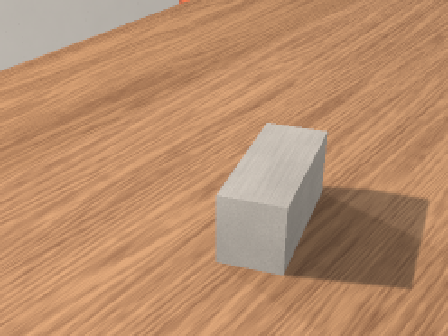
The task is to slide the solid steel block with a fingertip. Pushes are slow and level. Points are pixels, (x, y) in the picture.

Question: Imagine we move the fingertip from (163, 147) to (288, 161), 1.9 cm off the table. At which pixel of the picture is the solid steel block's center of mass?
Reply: (274, 193)

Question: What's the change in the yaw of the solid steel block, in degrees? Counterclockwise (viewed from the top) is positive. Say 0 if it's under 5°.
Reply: -28
